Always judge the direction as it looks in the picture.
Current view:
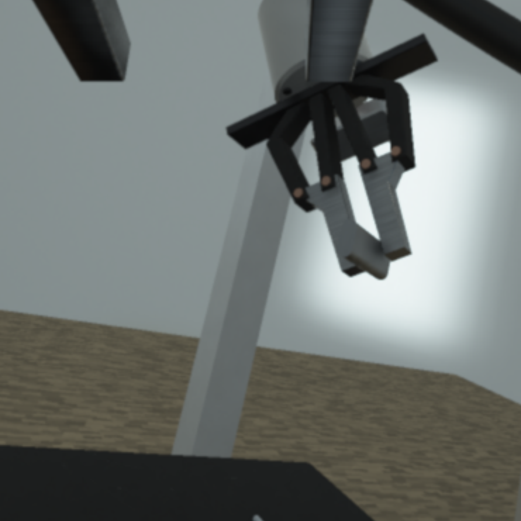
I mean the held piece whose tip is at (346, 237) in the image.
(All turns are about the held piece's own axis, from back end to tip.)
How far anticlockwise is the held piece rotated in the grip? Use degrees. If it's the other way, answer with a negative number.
-29
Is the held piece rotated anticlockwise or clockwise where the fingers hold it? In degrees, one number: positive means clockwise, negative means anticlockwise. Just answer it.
29
